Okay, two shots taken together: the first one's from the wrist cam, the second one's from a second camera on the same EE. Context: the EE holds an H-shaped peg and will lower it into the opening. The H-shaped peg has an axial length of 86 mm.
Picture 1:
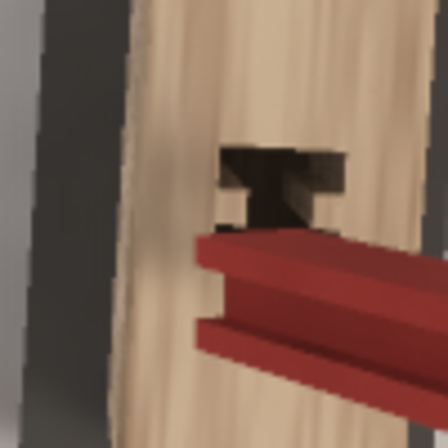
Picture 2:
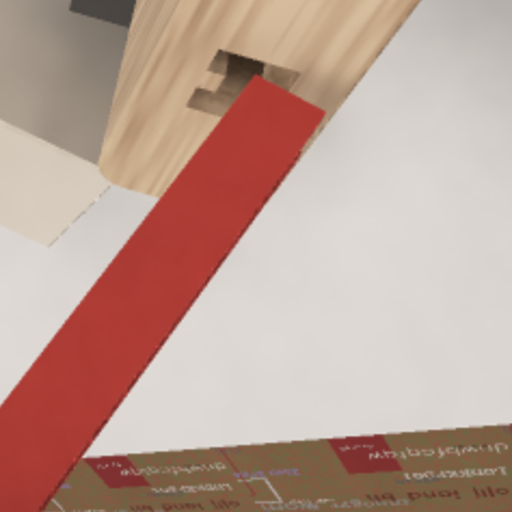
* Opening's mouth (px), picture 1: (280, 209)
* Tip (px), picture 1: (247, 287)
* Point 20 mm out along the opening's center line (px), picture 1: (301, 234)
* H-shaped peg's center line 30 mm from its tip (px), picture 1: (431, 337)
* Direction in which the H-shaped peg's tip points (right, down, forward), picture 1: [-0.60, -0.08, 0.79]
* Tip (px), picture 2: (276, 119)
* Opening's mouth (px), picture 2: (241, 90)
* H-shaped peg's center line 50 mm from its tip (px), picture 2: (48, 425)
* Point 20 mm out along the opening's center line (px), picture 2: (217, 220)
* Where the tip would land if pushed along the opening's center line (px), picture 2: (285, 64)
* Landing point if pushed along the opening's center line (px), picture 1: (240, 275)
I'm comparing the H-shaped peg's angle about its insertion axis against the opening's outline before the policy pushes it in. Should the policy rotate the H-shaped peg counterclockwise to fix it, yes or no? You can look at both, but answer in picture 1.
No.
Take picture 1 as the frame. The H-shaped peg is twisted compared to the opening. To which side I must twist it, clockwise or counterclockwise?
Clockwise
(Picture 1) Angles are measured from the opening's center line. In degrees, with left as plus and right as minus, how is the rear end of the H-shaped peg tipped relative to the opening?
-21°
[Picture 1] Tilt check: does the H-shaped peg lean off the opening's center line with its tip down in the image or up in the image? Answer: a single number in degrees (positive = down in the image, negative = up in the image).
-1
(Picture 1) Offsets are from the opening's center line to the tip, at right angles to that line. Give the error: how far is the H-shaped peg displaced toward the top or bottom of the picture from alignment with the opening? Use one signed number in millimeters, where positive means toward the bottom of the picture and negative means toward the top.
+5.3 mm
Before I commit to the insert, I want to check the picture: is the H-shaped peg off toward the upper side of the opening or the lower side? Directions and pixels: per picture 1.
It's off toward the lower side in the picture.
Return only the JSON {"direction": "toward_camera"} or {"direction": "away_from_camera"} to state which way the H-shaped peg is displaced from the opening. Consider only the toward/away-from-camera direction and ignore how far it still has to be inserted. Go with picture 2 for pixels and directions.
{"direction": "toward_camera"}
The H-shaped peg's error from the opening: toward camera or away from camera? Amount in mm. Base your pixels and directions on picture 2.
Toward camera, 4.4 mm.
